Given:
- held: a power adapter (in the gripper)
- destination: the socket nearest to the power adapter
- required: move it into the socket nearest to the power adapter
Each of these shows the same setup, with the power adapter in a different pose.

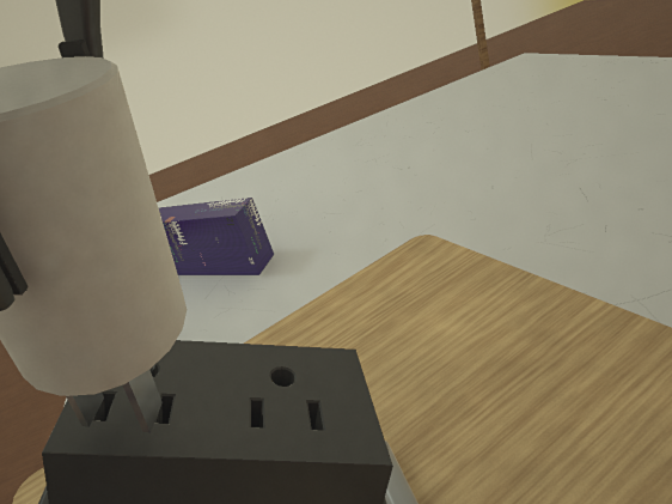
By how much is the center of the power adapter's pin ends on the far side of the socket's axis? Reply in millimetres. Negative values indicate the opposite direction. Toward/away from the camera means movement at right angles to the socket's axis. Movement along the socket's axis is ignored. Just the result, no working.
-6
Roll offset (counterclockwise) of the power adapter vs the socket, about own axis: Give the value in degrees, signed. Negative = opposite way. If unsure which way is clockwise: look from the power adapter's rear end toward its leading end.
-11
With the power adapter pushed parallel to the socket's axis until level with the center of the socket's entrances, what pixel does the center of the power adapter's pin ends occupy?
(134, 412)

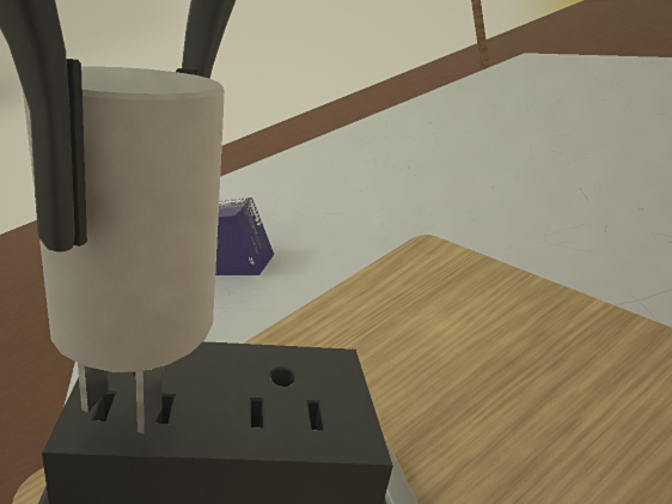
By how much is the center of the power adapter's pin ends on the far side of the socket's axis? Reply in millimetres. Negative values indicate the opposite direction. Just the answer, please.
-5
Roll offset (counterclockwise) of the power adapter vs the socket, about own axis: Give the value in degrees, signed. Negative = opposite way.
-21
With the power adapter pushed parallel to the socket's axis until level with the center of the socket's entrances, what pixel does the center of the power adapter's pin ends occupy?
(137, 407)

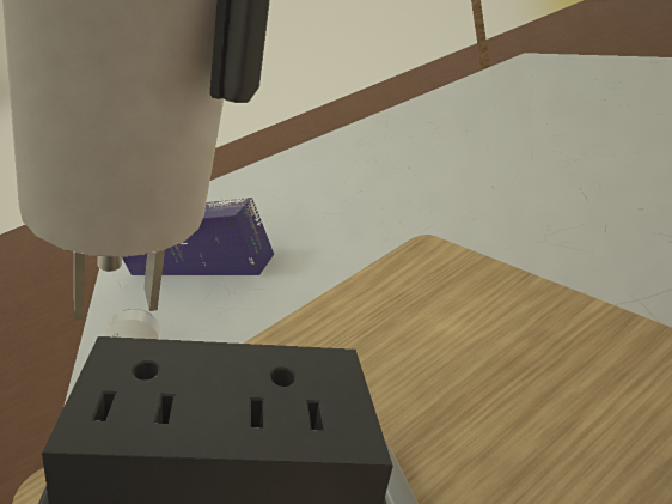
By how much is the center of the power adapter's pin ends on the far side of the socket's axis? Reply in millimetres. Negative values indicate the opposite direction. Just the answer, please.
-1
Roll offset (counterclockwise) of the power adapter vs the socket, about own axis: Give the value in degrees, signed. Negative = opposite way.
+21
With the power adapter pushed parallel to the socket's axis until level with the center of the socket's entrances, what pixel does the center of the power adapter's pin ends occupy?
(118, 396)
